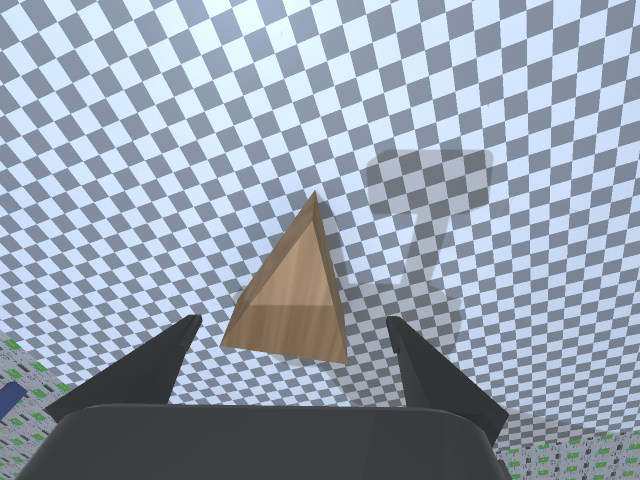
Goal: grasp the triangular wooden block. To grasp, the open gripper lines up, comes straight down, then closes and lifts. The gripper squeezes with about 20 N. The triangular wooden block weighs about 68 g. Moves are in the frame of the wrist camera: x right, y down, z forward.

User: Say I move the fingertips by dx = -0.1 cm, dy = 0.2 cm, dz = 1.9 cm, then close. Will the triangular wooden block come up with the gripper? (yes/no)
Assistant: yes

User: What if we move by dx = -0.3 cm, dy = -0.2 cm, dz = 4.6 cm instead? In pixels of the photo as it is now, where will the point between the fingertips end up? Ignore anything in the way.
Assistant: (294, 295)

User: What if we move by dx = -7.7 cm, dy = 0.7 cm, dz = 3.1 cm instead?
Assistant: (162, 316)

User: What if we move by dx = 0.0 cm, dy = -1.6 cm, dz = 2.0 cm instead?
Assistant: (297, 278)
